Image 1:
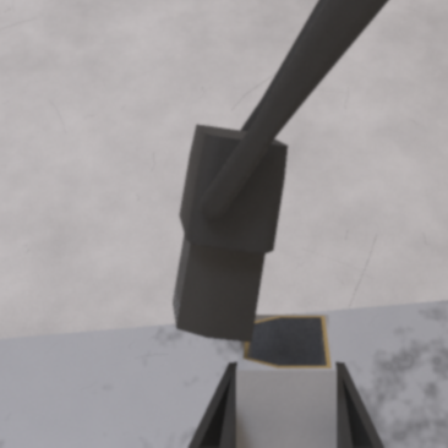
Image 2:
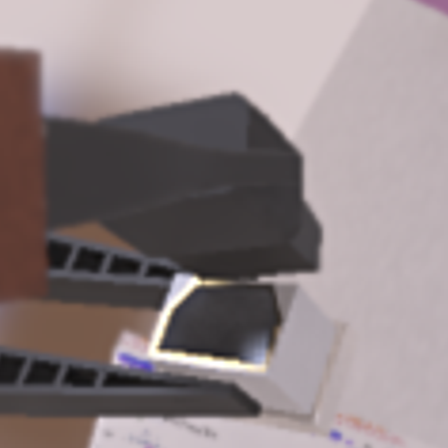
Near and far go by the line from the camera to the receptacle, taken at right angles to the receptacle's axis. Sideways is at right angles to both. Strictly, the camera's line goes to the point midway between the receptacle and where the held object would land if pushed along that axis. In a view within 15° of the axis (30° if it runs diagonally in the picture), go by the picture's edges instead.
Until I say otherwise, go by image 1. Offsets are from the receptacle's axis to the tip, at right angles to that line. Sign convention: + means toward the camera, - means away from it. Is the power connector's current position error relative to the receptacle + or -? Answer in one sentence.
The error is -.
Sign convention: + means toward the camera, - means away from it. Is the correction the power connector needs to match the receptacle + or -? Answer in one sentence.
The correction is +.
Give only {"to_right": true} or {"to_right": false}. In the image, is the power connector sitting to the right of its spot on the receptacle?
{"to_right": false}
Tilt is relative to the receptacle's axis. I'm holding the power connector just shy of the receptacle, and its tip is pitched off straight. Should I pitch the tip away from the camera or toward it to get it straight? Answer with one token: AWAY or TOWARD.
AWAY
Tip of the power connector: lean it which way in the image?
Right
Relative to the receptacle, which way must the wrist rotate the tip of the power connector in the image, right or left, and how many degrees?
Right, 9.2 degrees
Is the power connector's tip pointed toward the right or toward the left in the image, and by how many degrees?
Toward the left, 9.2°
